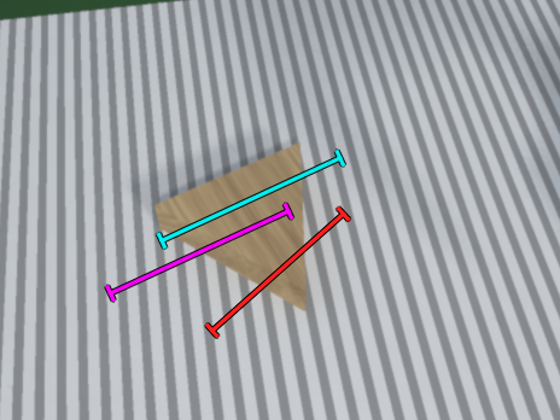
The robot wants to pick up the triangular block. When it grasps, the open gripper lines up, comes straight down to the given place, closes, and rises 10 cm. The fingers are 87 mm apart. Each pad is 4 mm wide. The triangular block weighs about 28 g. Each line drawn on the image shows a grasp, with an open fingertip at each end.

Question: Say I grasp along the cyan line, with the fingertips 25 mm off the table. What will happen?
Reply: The fingers miss it, and close on air.
